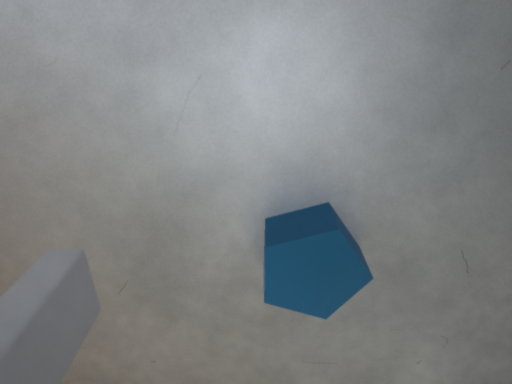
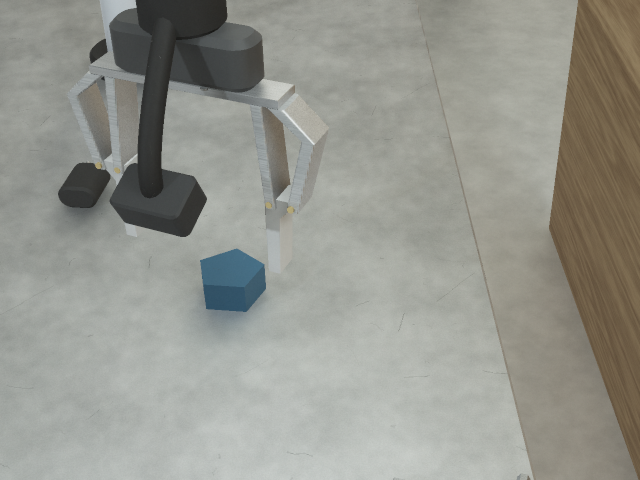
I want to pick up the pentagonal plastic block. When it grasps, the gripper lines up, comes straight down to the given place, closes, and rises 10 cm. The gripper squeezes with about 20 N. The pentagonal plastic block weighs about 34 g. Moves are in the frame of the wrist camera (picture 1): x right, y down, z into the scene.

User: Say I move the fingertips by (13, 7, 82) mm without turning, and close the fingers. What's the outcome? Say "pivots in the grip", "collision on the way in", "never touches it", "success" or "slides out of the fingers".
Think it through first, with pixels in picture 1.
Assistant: Open fingertips: (201, 252) and (416, 251)
Their height above the table: 7 mm
Way in: clear.
The fingers overlap it by 16 mm from their tips.
Width at the pads: 47 mm
Once gripped, the pads press on it head-on.
Weight: about 34 g
Center of mass: (309, 260), 2 mm horizontally from the middle of where it's gripped
The pads can hold that.
Answer: success
